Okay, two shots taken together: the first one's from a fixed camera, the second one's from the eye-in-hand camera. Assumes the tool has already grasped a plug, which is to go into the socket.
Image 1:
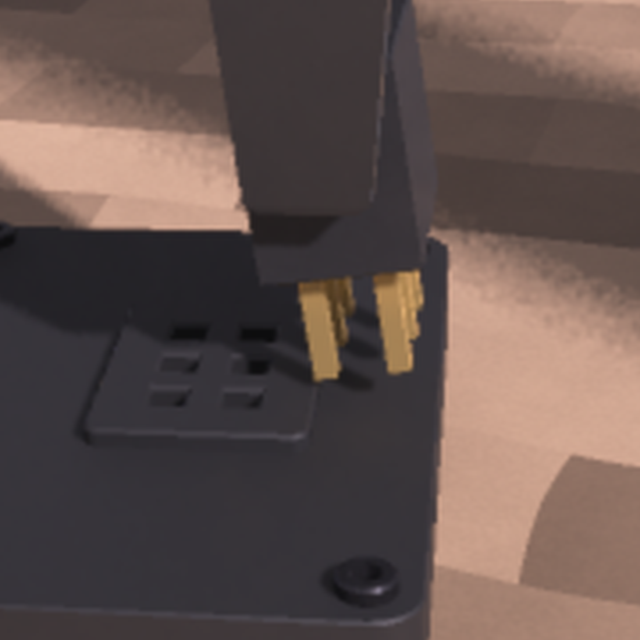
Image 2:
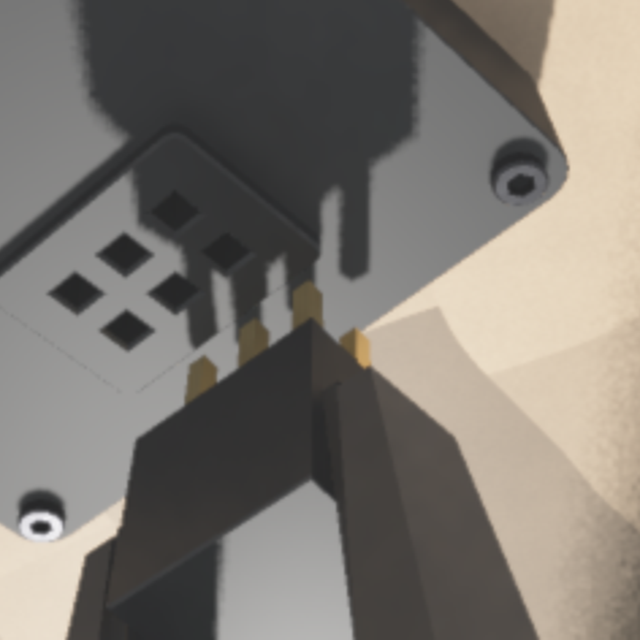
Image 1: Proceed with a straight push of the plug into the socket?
No. Swing the plug's back end 8.3° right and 2.2° toward the camera, pivoting on its tip. Move the plug 17.6 mm left and 1.3 mm toward the camera. Then push it straight in.
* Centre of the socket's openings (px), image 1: (213, 362)
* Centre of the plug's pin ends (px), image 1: (370, 338)
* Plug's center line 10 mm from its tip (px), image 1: (357, 257)
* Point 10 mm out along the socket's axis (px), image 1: (210, 282)
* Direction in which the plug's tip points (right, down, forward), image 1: [0.18, 0.89, 0.42]
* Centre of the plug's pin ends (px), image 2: (278, 352)
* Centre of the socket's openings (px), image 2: (150, 274)
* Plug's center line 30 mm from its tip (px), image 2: (270, 554)
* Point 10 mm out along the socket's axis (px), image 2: (148, 338)
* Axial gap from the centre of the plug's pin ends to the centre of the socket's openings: 2.0 mm
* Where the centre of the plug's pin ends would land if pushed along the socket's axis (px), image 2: (277, 340)
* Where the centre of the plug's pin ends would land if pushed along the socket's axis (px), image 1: (370, 354)
